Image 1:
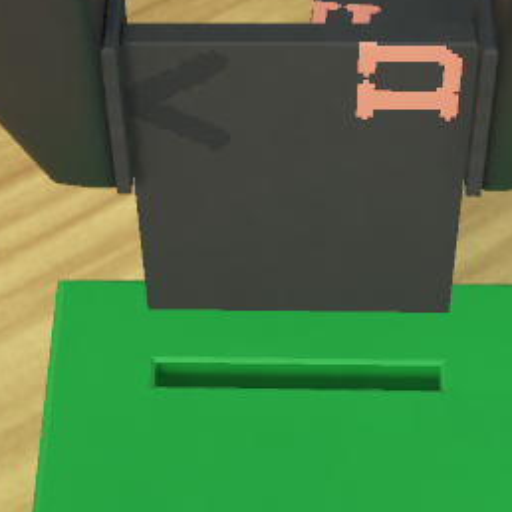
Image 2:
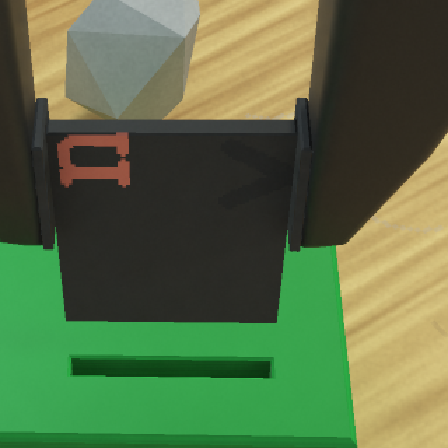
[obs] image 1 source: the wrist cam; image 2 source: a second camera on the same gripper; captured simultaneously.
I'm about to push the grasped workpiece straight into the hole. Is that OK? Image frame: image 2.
Yes. It's lined up and straight, so push it straight in.
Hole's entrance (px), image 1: (297, 374)
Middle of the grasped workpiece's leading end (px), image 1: (297, 301)
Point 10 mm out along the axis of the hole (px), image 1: (297, 308)
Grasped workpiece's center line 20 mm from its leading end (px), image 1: (297, 145)
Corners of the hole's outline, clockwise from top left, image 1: (155, 359), (440, 363), (442, 388), (153, 384)
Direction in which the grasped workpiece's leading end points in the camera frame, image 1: [0.05, 0.67, 0.74]
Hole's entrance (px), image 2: (170, 366)
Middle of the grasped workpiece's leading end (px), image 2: (170, 315)
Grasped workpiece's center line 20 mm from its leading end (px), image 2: (170, 205)
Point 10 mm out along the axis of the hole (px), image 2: (170, 320)
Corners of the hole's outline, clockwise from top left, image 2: (71, 357), (271, 359), (272, 376), (70, 374)
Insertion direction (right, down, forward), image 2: [0.05, 0.67, 0.74]
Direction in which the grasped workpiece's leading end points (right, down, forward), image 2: [0.05, 0.67, 0.74]
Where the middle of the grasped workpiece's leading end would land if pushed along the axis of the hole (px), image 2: (170, 366)
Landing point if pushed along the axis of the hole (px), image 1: (297, 374)
